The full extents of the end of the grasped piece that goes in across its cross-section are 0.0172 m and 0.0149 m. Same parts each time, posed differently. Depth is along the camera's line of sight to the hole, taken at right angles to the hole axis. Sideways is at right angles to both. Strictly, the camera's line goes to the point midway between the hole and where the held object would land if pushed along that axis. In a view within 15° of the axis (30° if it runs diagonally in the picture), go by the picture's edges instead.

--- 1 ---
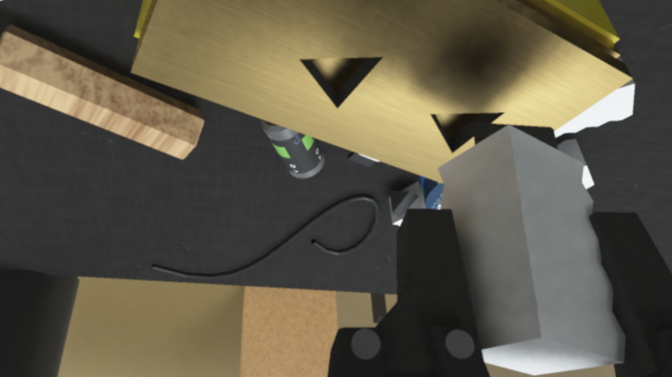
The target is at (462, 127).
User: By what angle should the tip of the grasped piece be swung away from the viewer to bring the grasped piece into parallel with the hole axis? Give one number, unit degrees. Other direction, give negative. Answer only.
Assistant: 1
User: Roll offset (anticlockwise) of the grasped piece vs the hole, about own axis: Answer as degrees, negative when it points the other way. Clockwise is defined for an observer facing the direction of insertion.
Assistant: -1
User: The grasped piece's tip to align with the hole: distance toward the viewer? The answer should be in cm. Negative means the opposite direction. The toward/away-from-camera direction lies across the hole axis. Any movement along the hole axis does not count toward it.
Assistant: -0.58
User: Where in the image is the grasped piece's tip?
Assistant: (504, 137)
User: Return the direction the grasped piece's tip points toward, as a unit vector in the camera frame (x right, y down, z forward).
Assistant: [0.09, -0.87, 0.49]
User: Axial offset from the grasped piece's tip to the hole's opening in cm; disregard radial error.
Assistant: 1.09 cm

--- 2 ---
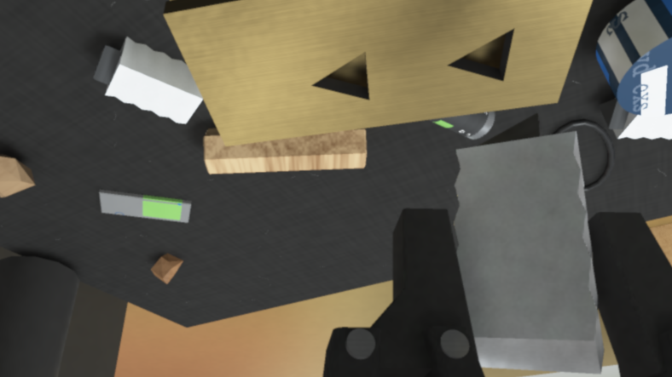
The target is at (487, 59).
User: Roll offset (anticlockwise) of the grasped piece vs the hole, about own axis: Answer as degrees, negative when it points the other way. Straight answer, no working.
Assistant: 18
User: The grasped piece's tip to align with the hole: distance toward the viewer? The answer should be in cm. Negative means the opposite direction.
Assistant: -0.28
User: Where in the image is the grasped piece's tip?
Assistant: (519, 140)
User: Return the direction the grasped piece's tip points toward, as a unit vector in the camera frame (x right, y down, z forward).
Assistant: [0.20, -0.84, 0.50]
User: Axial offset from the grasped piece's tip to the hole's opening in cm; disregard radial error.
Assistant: 3.02 cm

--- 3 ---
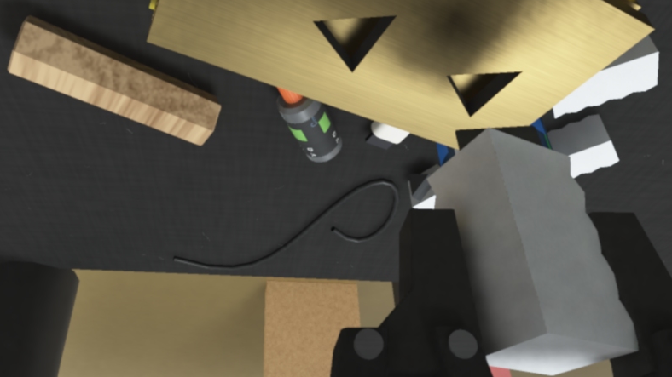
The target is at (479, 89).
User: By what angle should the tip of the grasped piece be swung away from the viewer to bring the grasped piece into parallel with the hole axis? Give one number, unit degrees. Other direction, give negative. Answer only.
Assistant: 0
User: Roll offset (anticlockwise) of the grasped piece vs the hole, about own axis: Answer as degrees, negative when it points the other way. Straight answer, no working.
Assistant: 1
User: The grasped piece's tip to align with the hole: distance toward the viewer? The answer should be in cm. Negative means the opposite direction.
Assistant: -0.20
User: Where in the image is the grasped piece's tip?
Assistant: (488, 141)
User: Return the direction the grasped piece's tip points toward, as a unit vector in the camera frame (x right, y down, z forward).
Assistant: [0.00, -0.83, 0.55]
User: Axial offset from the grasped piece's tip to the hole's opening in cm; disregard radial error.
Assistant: 1.79 cm

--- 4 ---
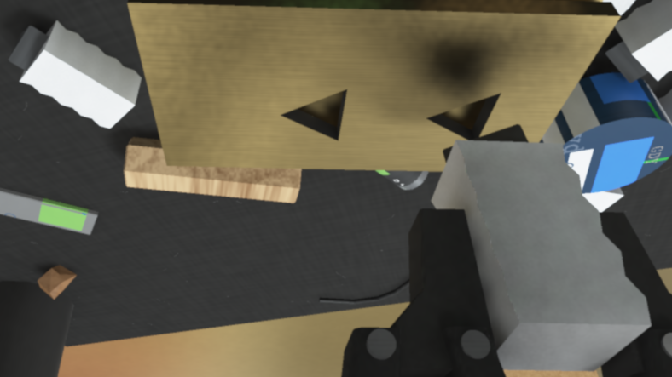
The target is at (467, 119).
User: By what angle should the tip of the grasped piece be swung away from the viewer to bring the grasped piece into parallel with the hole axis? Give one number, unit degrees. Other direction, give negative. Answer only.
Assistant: -5
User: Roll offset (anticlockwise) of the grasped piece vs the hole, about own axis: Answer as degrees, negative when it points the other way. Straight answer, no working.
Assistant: -1
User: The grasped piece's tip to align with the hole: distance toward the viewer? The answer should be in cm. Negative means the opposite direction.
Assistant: -0.21
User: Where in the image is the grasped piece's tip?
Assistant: (483, 150)
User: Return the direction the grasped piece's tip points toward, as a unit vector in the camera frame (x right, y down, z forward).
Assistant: [0.00, -0.75, 0.66]
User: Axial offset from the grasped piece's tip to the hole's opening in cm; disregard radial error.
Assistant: 1.26 cm

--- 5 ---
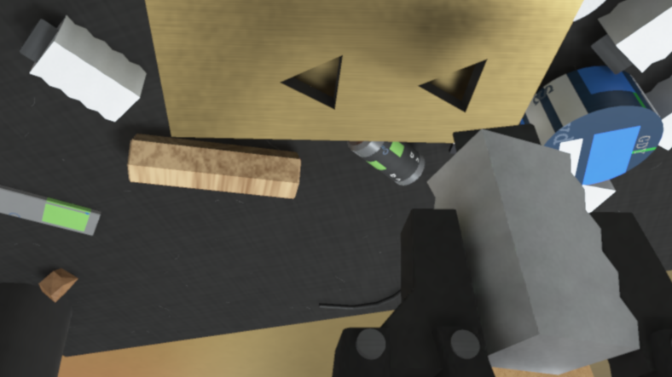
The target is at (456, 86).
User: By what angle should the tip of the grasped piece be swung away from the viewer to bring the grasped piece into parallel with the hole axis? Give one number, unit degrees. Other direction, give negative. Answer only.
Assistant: 5
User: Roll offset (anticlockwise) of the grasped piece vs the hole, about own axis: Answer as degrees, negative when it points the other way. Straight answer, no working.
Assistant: -18
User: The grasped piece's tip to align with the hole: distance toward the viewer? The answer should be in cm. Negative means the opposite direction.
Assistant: -0.37
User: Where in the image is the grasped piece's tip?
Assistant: (488, 141)
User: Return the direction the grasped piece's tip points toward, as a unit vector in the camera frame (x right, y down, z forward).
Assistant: [0.00, -0.83, 0.55]
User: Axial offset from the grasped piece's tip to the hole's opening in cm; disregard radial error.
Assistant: 2.52 cm

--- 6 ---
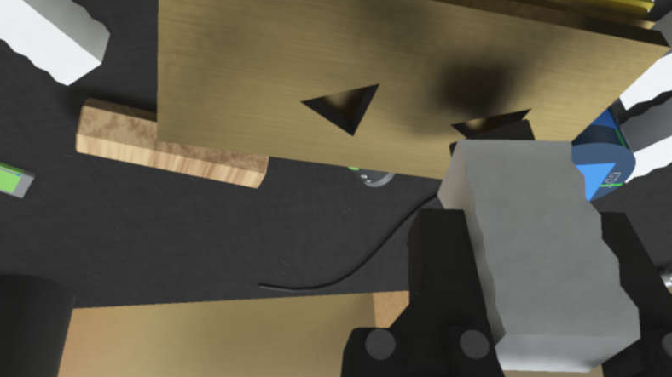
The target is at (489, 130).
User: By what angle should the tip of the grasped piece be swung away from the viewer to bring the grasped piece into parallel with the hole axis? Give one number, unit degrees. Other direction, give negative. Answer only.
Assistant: -3
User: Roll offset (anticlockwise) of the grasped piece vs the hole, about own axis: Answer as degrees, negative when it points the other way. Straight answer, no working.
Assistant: 13
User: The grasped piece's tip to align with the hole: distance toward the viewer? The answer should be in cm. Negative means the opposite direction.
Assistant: -0.32
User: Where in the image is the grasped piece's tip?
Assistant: (491, 143)
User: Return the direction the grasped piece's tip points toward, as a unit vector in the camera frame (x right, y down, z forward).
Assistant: [0.03, -0.81, 0.59]
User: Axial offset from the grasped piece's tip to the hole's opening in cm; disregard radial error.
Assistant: 0.63 cm

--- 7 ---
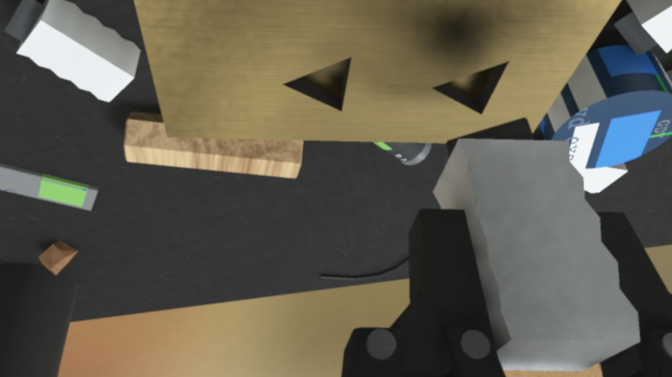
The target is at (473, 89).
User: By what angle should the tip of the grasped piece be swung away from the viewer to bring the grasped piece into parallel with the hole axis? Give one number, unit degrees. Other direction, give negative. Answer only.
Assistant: 0
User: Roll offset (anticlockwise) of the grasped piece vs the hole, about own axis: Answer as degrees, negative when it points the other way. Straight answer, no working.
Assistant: 0
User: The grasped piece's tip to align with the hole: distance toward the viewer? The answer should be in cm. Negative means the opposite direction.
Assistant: 0.00
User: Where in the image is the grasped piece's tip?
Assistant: (488, 141)
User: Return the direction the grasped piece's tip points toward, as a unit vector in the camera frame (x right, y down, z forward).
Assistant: [0.00, -0.83, 0.55]
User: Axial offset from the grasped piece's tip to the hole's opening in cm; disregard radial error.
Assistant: 1.67 cm

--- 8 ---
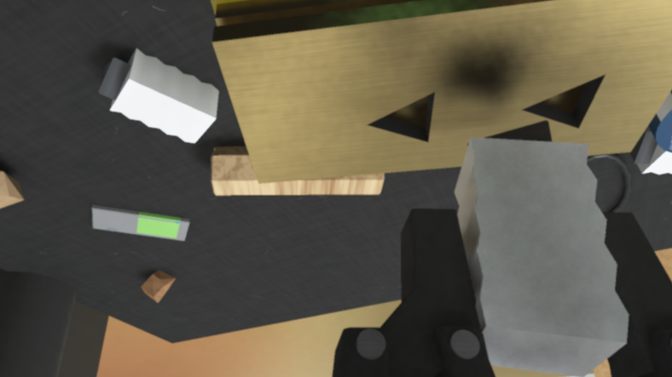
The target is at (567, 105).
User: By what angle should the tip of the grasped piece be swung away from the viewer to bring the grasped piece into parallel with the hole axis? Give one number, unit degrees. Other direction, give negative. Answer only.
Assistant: -6
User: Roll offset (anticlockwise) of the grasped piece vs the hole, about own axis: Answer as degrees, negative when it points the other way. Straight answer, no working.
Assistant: -3
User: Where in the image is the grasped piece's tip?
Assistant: (512, 144)
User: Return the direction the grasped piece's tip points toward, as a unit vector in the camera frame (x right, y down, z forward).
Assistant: [0.17, -0.81, 0.57]
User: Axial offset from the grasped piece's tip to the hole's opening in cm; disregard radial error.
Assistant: 1.02 cm
